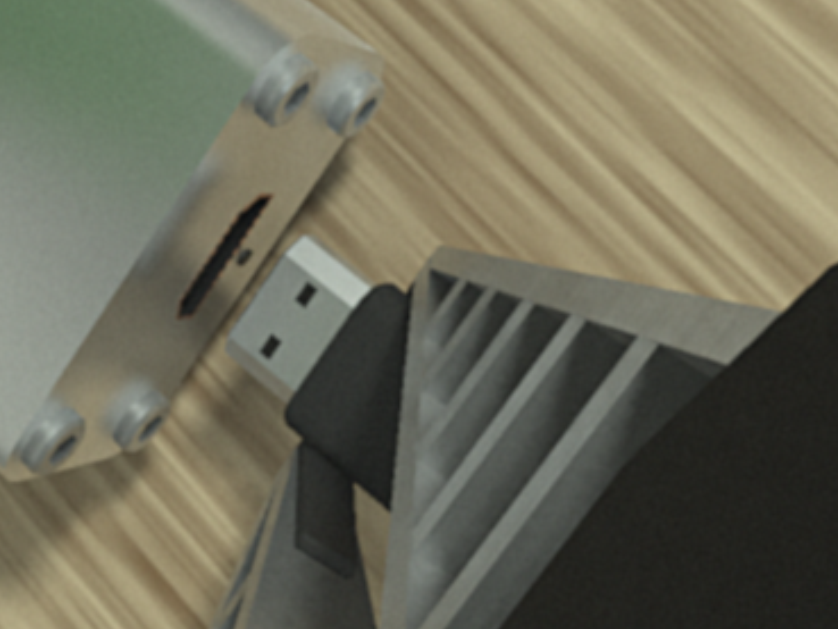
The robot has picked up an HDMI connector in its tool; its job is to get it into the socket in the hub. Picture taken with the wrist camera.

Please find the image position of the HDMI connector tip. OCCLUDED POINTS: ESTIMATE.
(264, 292)
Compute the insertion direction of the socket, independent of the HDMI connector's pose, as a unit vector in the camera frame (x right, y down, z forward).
[-0.74, -0.59, 0.32]
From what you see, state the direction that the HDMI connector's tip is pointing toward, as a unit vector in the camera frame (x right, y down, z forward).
[-0.74, -0.58, 0.32]
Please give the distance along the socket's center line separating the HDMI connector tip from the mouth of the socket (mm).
6
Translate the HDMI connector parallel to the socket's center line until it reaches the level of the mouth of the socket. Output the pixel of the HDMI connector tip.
(220, 256)
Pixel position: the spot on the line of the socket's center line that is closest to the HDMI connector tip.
(264, 292)
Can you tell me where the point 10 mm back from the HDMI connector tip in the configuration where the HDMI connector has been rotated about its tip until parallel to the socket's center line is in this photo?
(342, 356)
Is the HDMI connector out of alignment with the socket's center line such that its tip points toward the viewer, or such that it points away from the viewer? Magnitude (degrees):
0°
